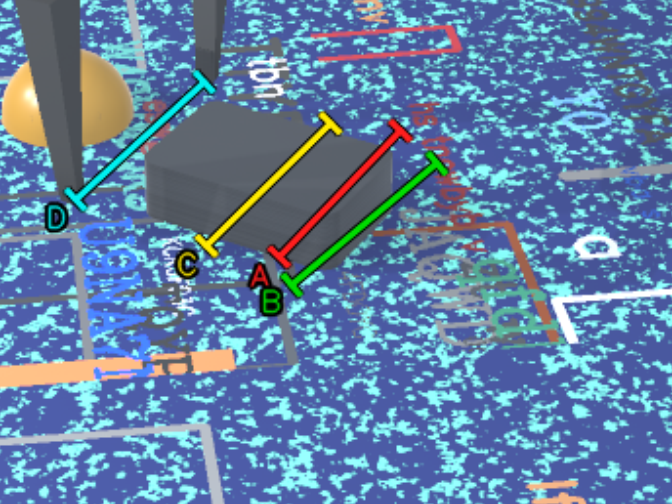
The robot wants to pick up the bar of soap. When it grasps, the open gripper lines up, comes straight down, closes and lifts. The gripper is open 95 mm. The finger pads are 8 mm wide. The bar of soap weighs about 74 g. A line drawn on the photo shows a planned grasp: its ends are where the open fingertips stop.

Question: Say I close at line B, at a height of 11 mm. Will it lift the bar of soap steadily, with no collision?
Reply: No
